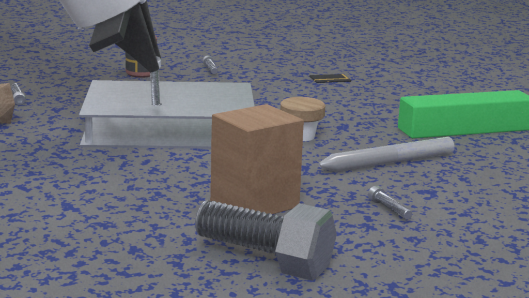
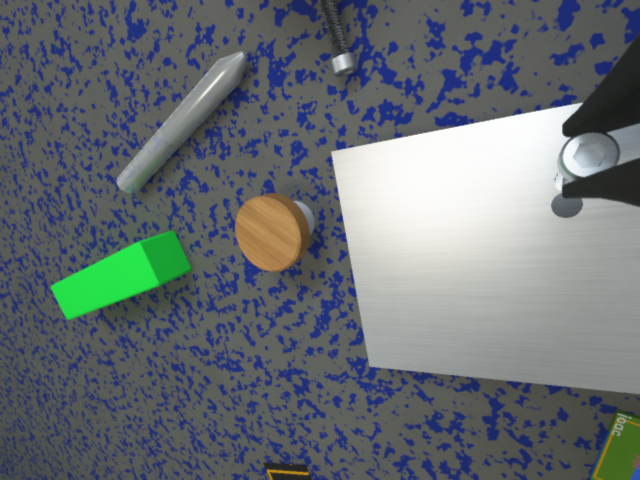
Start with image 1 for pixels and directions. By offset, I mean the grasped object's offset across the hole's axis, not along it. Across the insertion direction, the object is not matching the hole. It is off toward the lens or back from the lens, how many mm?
Toward the lens, 7 mm.
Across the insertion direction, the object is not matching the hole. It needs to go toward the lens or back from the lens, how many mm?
Back from the lens, 7 mm.
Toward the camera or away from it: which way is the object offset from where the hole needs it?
Toward
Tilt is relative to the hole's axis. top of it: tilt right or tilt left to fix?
right
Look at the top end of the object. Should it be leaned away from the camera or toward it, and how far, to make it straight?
Away from the camera, 15.9 degrees
